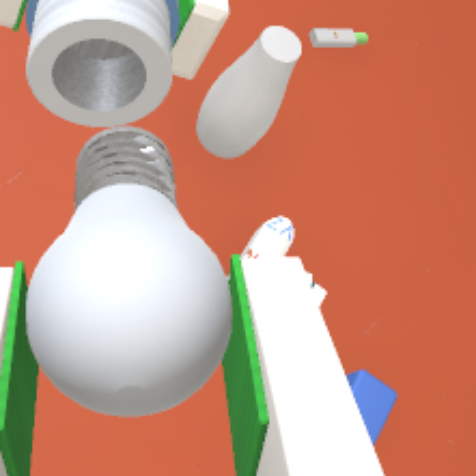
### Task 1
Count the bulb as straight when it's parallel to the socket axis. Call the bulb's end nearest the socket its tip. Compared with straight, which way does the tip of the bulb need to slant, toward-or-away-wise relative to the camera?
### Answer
Toward the camera
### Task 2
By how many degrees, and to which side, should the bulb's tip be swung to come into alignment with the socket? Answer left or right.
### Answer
2 degrees, right
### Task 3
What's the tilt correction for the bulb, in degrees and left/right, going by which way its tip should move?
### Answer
2° right
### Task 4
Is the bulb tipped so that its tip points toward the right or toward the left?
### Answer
Its tip points toward the left.
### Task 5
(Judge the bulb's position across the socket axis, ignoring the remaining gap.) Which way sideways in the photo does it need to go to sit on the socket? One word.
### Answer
left
